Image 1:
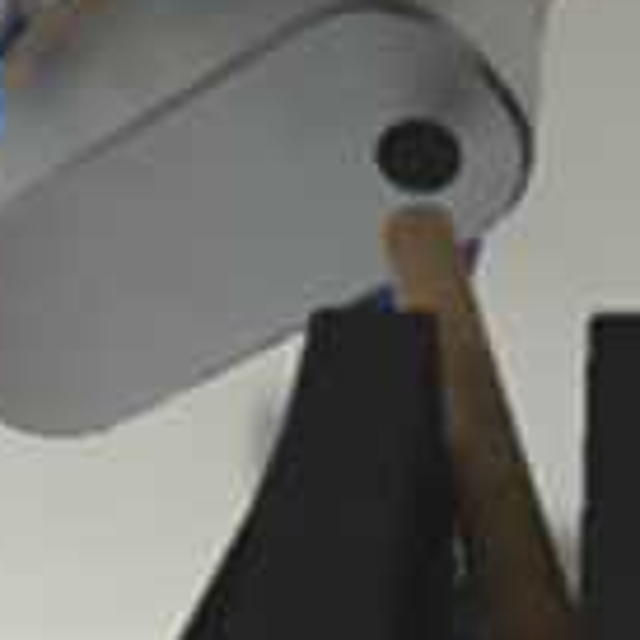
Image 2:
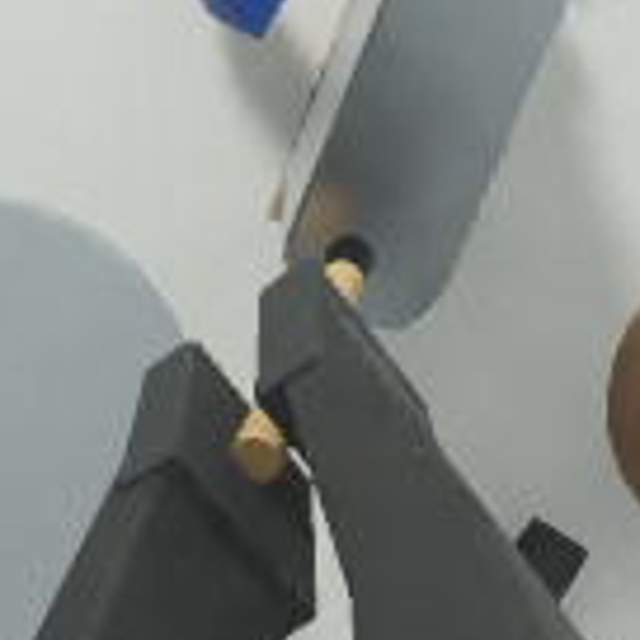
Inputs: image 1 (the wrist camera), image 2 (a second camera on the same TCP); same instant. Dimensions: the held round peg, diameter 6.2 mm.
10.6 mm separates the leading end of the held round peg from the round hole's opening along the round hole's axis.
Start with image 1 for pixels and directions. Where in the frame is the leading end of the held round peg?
(418, 233)
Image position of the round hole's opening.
(419, 156)
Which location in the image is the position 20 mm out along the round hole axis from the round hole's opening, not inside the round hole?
(393, 289)
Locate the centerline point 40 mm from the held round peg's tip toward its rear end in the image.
(518, 582)
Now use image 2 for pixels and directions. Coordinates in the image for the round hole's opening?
(349, 260)
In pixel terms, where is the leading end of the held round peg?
(342, 281)
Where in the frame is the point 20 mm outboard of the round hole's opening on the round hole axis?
(354, 304)
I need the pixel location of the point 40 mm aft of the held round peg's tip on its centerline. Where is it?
(275, 418)
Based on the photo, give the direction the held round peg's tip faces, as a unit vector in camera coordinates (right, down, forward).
[0.24, -0.43, 0.87]
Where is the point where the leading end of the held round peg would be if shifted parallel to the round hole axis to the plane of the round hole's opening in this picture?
(340, 258)
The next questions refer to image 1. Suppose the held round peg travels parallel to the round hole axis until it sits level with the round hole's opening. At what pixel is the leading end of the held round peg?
(430, 166)
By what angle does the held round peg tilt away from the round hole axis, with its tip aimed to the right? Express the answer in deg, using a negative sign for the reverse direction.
-15
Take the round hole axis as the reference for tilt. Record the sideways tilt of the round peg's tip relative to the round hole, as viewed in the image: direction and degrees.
Left, 15°
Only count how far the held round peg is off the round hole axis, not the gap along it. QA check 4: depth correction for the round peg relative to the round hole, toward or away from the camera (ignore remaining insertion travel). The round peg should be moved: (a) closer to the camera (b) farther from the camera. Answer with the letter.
a
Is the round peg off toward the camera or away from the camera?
away from the camera
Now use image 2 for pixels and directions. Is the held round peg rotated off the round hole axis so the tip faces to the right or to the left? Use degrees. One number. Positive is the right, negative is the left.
14
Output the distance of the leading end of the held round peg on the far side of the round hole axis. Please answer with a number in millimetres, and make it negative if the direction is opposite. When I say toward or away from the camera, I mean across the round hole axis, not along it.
-0.4
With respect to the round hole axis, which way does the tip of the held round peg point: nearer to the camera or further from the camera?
nearer
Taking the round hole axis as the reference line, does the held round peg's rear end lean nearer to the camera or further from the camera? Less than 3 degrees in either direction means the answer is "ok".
further
